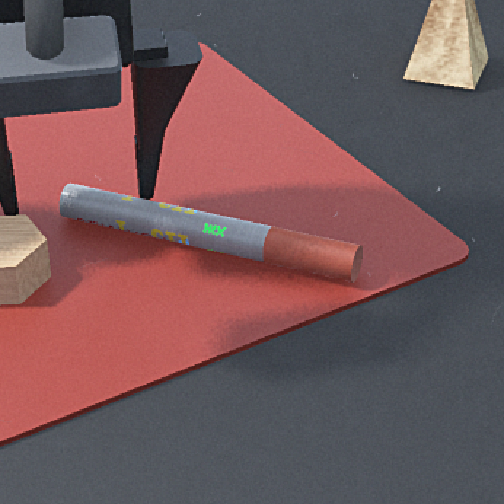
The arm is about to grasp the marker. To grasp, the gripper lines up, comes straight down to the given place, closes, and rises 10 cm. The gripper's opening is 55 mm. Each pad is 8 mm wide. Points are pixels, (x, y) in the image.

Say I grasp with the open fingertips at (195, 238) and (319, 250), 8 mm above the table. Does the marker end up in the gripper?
No.
